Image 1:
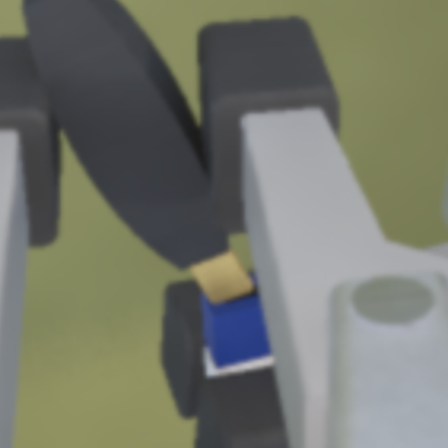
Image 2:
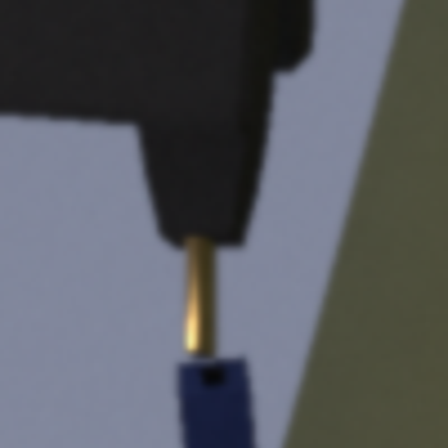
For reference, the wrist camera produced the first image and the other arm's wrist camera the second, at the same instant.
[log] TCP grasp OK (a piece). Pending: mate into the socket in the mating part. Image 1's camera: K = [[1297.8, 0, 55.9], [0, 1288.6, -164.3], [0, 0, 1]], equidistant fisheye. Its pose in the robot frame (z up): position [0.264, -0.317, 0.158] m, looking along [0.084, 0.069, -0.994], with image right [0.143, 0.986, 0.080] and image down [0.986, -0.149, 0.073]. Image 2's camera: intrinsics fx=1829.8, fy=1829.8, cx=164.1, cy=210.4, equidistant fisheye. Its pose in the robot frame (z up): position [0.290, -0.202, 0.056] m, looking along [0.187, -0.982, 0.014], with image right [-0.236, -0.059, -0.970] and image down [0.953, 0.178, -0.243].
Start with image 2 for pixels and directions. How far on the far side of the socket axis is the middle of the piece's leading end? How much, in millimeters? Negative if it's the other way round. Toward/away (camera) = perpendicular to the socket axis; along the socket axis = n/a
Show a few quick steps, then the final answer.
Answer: Image 2: tip at [201, 356], socket at [213, 375]
Image 1: tip at [232, 293], socket at [244, 293]
Let g be the gap along the axis, d the offset away from image 2's camera, and s the offset to the right in image 2
s ≈ -0.6 mm
In image 2 it looks 1.2 mm out along the axis: 0.97 g + 0.26 d = 1.2
In image 1 it looks -1.1 mm across the axis (right is positive): -0.96 d - 0.27 s = -1.1
Solving: g = 0.9 mm, d = 1.3 mm
Answer: 1.3

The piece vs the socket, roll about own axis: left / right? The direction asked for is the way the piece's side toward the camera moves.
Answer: left

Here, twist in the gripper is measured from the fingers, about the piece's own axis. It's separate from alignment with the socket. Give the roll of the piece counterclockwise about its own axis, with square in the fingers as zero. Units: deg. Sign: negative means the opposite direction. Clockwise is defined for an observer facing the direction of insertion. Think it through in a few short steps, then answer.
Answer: Across its tip, its midline runs from [191, 356] to [210, 355]
Square in the fingers, that would run from [191, 356] to [211, 356]
So it's rolled about 1° clockwise
Answer: -1

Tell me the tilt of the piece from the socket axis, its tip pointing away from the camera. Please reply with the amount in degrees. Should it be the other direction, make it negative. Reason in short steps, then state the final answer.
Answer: If it were straight, the piece would be seen about 75° from end-on
It's seen about 95° from end-on
Its rear end leans 95 - 75 = 20° away from the camera, so its tip points towards the camera
Answer: -20
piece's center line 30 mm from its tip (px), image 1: [83, 42]
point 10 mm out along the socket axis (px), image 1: [241, 211]
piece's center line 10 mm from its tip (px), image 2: [202, 178]
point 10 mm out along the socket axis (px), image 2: [197, 196]
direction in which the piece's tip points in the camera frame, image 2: [-0.01, 0.99, -0.17]
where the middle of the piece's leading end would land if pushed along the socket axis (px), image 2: [202, 370]
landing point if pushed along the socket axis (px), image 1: [232, 300]

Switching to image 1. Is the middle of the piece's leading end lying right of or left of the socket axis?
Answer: left
